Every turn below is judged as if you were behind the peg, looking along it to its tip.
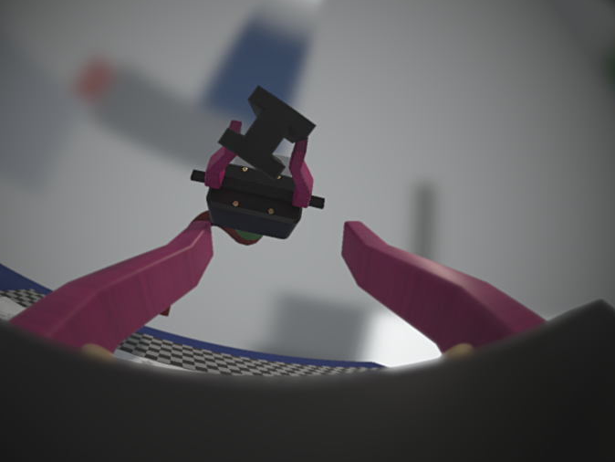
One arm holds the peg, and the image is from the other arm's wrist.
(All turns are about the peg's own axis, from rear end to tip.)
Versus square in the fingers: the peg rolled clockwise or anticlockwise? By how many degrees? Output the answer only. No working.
anticlockwise, 22°
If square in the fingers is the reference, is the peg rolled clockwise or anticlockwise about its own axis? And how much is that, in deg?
anticlockwise, 22°
